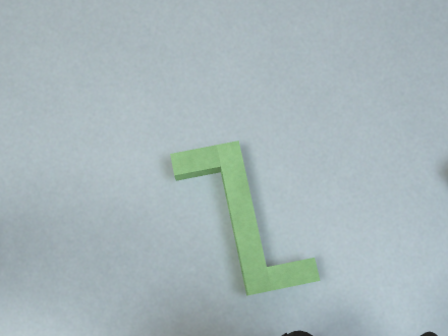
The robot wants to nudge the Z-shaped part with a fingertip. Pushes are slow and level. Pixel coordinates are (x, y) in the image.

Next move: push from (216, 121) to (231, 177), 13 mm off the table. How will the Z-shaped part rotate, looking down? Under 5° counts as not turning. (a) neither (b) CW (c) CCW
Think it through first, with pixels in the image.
In the image, it goes mostly down.
The center of mass is at (242, 217).
The push's line passes through the center of mass.
Pushing down, through the center of mass, slides it with almost no turn.
Answer: a
